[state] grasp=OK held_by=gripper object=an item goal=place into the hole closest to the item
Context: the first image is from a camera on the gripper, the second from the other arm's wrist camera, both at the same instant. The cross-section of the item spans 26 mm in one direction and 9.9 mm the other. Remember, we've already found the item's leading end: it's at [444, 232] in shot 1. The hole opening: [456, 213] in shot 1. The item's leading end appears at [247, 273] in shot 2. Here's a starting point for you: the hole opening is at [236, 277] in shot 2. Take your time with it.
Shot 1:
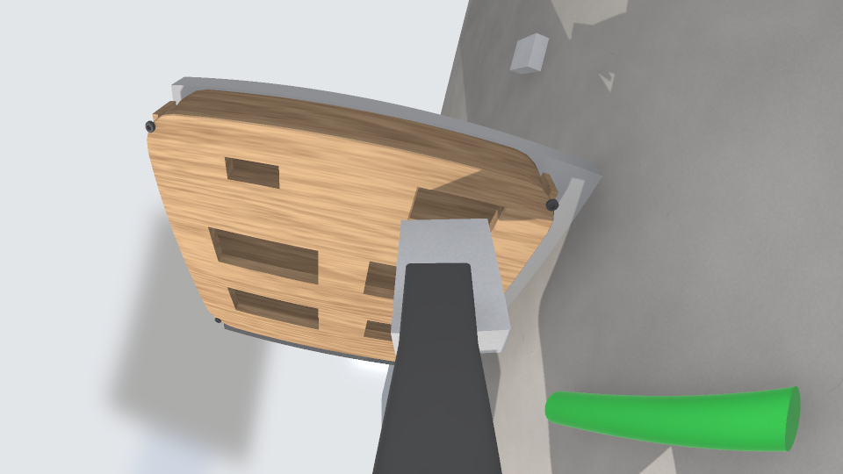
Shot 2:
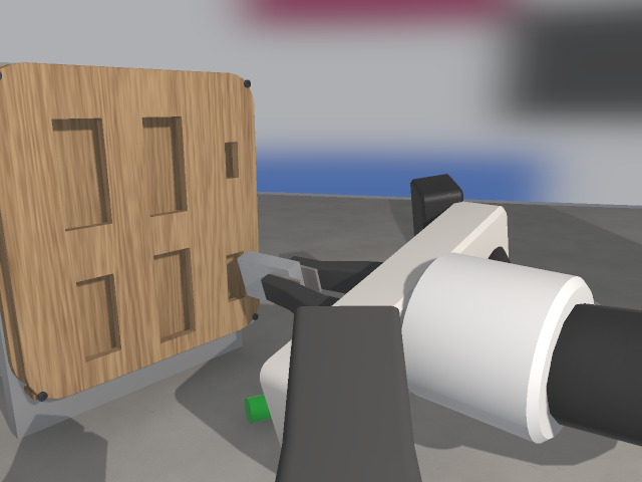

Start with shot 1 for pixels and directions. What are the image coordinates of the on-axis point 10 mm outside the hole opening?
[458, 234]
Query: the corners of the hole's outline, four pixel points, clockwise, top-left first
[418, 188], [504, 208], [489, 236], [409, 219]
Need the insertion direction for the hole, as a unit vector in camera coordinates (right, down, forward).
[0.03, -0.70, 0.71]
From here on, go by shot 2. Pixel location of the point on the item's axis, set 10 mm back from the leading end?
[260, 276]
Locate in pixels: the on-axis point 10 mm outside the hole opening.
[247, 280]
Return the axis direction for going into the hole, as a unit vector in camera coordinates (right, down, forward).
[-0.74, -0.17, 0.65]
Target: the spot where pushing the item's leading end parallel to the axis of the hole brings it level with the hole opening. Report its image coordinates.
[236, 269]
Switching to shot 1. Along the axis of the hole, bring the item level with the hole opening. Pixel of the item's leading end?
[443, 210]
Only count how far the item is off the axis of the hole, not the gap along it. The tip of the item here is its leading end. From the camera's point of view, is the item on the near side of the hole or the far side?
The near side.
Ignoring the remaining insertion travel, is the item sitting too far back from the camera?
No.
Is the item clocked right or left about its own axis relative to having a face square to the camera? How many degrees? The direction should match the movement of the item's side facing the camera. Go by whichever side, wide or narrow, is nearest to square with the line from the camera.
3 deg right
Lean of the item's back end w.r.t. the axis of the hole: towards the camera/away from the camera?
towards
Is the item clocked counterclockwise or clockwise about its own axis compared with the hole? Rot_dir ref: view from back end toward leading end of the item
counterclockwise
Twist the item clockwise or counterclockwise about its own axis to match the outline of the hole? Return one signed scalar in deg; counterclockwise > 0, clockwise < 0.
-17
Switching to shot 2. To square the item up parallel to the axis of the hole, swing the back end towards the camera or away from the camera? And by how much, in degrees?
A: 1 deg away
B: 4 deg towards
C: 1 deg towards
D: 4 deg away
B
